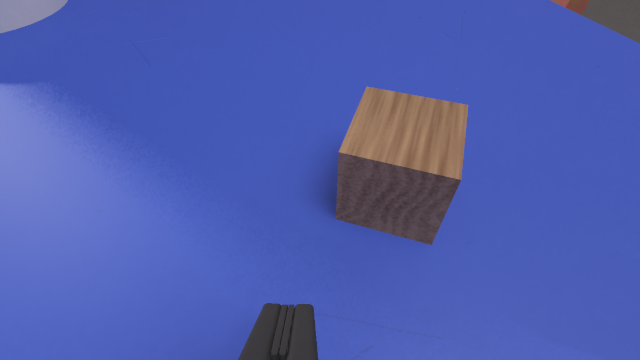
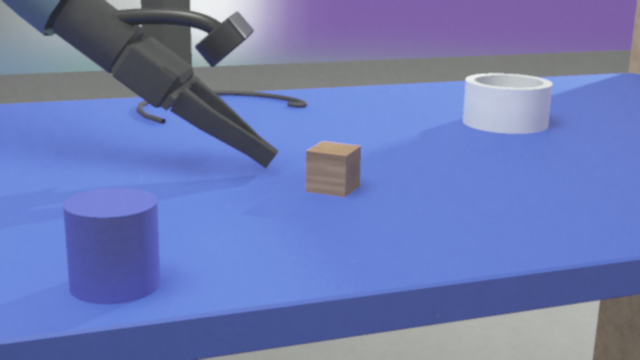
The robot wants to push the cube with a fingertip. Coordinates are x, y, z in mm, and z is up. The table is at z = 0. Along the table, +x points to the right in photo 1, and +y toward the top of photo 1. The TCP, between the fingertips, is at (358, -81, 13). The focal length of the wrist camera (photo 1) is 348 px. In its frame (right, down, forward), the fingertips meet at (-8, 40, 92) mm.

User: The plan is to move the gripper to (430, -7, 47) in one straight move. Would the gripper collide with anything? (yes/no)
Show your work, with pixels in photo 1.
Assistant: Path of the gripper's tip: (288, 332) to (511, 64)
Height above the table: 13 mm to 47 mm
After 47 mm, a finger hits the cube at (421, 172).
Answer: yes

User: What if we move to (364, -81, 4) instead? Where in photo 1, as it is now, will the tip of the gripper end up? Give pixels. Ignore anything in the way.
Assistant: (311, 342)

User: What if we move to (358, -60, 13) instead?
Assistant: (292, 260)

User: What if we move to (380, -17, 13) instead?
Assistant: (355, 158)

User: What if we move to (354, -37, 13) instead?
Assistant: (282, 200)

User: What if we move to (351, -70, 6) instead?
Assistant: (267, 301)
